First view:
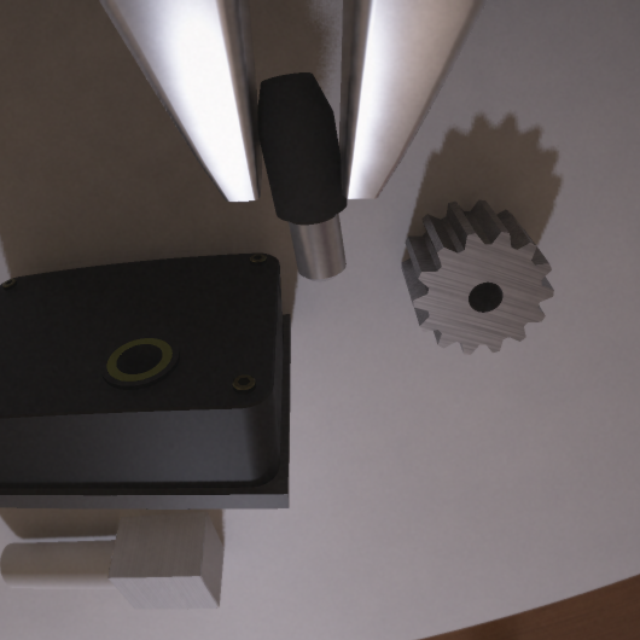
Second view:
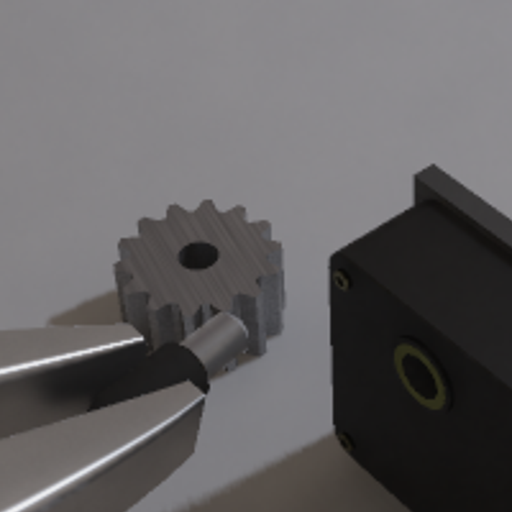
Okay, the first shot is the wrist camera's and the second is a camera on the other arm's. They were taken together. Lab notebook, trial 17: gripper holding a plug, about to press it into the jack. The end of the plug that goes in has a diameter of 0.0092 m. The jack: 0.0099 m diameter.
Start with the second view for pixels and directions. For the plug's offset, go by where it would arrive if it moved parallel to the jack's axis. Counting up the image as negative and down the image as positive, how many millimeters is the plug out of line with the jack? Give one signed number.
-26.6 mm

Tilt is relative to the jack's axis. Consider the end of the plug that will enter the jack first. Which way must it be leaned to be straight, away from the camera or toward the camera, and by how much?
Toward the camera, 4.8°

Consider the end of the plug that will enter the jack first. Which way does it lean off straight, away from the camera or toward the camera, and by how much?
Away from the camera, 4.8°

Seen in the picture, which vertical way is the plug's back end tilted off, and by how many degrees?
Down, 6.9°

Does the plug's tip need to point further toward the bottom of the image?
Yes

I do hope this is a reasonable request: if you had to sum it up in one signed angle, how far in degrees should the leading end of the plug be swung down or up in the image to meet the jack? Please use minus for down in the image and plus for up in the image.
-6.9°

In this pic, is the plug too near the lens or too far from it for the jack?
Too far
